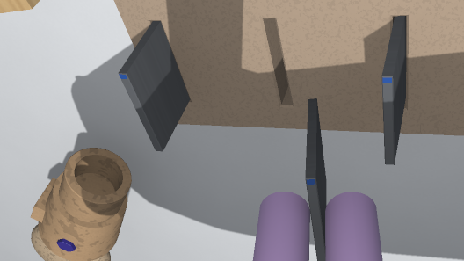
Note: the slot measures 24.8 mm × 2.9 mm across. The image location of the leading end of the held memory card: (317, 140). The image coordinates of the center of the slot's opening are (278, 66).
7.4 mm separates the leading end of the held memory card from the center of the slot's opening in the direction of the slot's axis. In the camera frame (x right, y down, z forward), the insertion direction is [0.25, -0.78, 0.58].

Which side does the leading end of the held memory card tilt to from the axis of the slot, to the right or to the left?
Left

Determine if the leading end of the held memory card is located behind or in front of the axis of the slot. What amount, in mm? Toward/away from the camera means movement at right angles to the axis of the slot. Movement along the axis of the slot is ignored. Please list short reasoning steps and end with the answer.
Leading end at (317, 140), slot at (278, 66)
Gap along the axis ≈ 7.4 mm
Pushed straight in, it lands at (323, 121)
Its miss has a component of 36.8 px away from the viewer
Scale that way ≈ 3.05 px/mm
Offset = 36.8 / 3.05 = 12.1 mm
Answer: Behind, 12.1 mm

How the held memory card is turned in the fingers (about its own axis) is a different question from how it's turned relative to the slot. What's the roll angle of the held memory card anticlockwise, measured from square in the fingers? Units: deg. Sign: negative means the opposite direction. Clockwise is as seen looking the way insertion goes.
+6

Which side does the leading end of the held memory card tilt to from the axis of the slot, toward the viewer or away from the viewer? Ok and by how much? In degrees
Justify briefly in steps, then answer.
Leading end at (317, 140)
30 mm back along its center line: (317, 218)
If it were straight, that would be at (289, 235)
The difference has a component of 20.5 px toward the viewer
At about 2.69 px/mm, that's 20.5 / 2.69 = 7.6 mm
Its rear end leans asin(7.6 / 30) = 15° that way, so its leading end points away from the viewer
Answer: Away, 15°

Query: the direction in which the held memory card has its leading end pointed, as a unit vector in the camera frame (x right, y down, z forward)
[0.06, -0.65, 0.76]

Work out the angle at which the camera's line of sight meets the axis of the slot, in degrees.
40°
